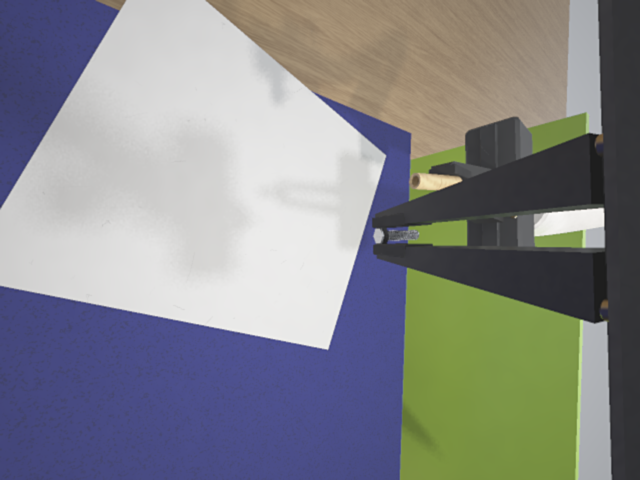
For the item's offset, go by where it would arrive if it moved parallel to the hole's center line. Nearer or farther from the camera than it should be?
nearer
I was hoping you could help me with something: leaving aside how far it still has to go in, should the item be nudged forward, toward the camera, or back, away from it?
back
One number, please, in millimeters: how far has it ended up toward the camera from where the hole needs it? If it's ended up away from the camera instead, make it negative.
+6.1 mm
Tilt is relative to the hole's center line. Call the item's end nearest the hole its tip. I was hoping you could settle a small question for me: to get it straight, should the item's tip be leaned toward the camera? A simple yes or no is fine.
No
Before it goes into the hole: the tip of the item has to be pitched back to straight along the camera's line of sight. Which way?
Away from the lens
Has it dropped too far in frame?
Yes
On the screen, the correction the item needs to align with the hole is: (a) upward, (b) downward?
(a) upward
